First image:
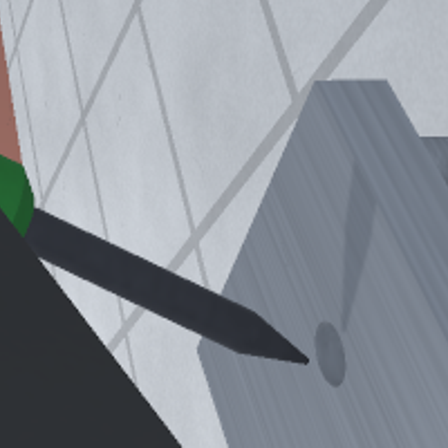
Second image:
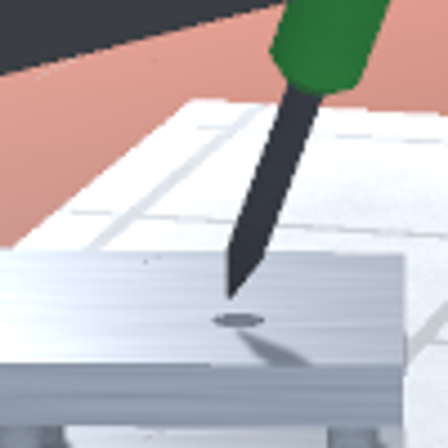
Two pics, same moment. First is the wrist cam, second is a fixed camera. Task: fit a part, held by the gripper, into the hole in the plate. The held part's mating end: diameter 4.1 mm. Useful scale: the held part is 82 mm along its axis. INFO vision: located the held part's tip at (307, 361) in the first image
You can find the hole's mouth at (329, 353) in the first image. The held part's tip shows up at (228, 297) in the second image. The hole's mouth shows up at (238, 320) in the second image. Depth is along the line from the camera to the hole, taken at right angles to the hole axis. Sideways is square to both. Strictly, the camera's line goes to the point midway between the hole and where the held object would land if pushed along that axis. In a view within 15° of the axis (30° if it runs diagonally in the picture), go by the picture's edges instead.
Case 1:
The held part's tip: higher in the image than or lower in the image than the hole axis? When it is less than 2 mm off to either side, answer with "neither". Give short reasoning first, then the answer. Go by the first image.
Leading end at (307, 361), hole at (329, 353)
Gap along the axis ≈ 2.6 mm
Pushed straight in, it lands at (336, 361)
Its miss has a component of 7.6 px down in the image
Scale that way ≈ 11.92 px/mm
Offset = 7.6 / 11.92 = 0.6 mm
Answer: neither
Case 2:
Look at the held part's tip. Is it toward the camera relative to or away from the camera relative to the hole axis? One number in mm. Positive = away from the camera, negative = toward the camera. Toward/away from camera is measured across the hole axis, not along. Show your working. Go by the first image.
The first image: leading end at (307, 361), hole at (329, 353)
The second image: leading end at (228, 297), hole at (238, 320)
Let g be the gap along the axis, d the offset away from the first image's camera, and s the offset downward in the first image
s ≈ 0.6 mm
In the first image it looks 2.0 mm out along the axis: 0.91 g + 0.42 d = 2.0
In the second image it looks -1.1 mm across the axis (right is positive): 0.52 d - 0.85 s = -1.1
Solving: g = 2.7 mm, d = -1.1 mm
Answer: -1.1
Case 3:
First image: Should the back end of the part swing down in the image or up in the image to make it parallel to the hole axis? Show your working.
Leading end at (307, 361)
20 mm back along its center line: (105, 265)
If it were straight, that would be at (87, 363)
The difference has a component of 97.8 px up in the image
At about 11.7 px/mm, that's 97.8 / 11.7 = 8.4 mm
Its back end leans asin(8.4 / 20) = 25° that way, so its leading end points down in the image
Answer: Down
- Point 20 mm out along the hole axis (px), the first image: (112, 355)
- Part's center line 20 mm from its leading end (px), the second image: (284, 146)
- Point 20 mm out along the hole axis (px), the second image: (238, 136)
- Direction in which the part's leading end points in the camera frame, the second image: [-0.33, 0.77, 0.55]
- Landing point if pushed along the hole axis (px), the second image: (228, 321)
